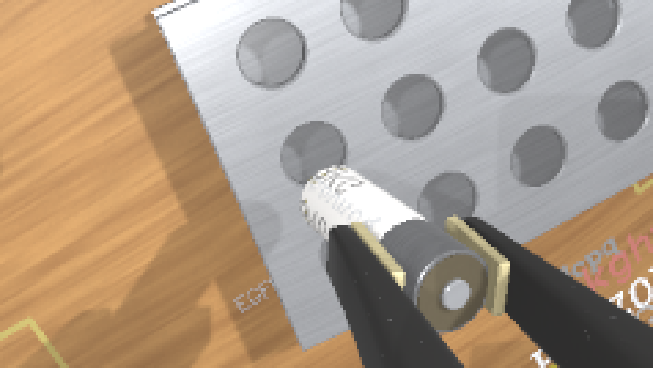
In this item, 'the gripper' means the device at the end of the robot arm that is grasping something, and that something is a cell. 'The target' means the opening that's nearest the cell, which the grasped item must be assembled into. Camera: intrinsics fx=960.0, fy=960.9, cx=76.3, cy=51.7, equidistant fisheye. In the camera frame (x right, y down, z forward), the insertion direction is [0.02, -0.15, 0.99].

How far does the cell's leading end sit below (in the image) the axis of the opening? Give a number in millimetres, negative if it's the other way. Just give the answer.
+2.8

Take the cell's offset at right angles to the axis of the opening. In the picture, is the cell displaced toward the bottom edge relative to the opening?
Yes

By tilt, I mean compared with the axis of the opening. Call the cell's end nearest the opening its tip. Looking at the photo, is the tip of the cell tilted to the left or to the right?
To the left.

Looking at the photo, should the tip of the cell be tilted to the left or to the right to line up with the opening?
To the right.

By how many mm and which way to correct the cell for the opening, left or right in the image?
1.6 mm right
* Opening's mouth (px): (314, 155)
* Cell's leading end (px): (332, 199)
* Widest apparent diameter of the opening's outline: 66 px
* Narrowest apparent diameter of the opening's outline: 61 px
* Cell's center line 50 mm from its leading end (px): (453, 292)
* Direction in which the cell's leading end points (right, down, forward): [-0.14, -0.16, 0.98]
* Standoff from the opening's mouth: 24.1 mm
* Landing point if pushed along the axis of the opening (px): (307, 167)
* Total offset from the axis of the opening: 3.2 mm
